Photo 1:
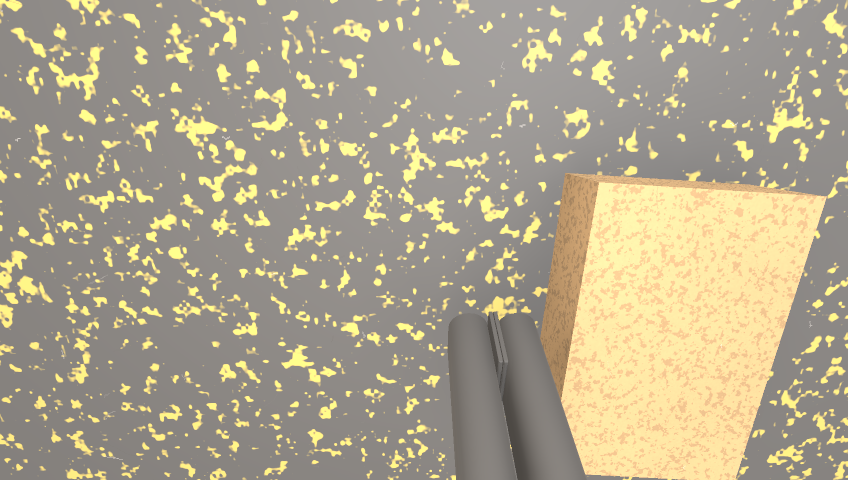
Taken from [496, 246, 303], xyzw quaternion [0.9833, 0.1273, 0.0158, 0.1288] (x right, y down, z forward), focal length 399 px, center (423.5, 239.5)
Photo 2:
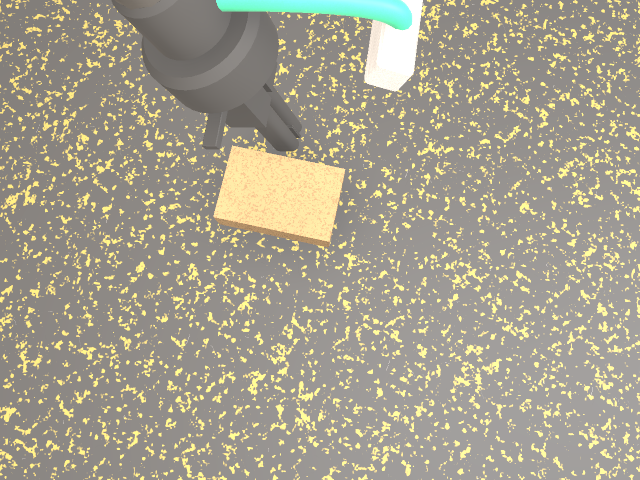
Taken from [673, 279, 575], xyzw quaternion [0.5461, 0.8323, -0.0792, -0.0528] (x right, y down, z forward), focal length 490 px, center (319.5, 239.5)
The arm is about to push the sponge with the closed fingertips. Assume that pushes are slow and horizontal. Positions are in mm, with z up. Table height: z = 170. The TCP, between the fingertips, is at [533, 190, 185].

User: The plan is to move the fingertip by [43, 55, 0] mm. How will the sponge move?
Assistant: It slides, and turns clockwise by about 35° (seen from above).
